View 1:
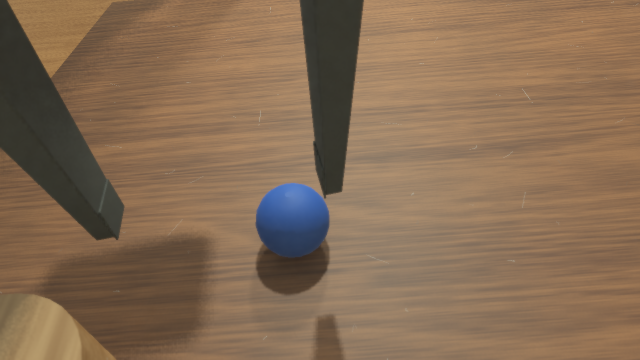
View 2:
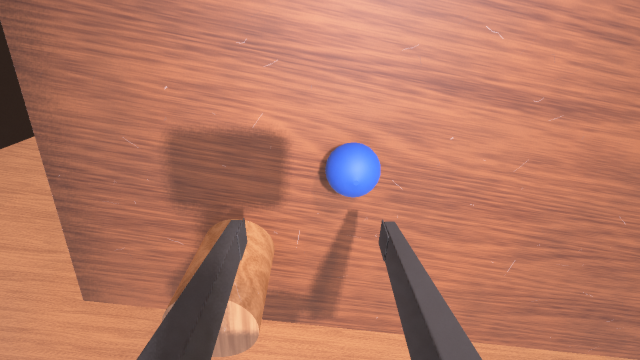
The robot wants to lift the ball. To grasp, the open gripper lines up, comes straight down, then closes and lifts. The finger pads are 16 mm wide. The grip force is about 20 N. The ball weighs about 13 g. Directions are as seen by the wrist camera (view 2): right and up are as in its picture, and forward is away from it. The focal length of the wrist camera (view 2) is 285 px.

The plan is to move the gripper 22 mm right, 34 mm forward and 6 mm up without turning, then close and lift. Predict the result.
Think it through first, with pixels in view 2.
Open fingertips: (292, 212) and (401, 213)
Their height above the table: 23 mm
Way in: clear.
Between the pads: nothing. They close 5 mm to the side of it.
Answer: The fingers miss it, and close on air.
